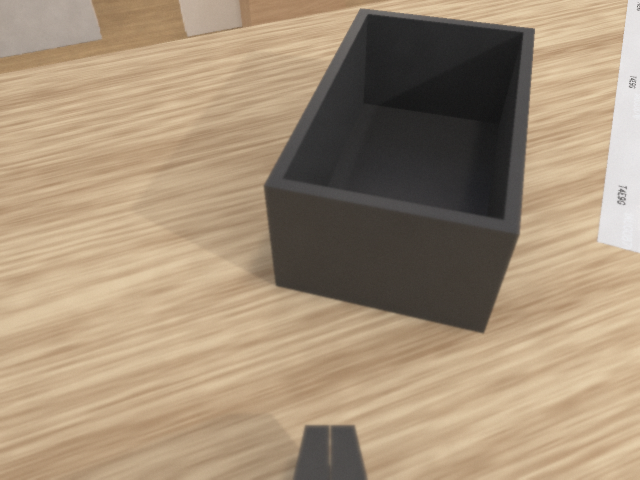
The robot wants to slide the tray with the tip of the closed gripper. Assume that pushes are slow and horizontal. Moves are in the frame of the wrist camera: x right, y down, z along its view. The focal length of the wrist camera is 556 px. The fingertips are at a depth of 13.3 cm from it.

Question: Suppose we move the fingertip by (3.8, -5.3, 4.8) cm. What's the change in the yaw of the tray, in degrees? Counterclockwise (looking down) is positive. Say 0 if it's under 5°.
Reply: 13

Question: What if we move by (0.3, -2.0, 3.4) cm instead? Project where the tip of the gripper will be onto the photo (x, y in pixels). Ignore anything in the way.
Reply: (339, 345)

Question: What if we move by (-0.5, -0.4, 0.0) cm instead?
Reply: (307, 439)
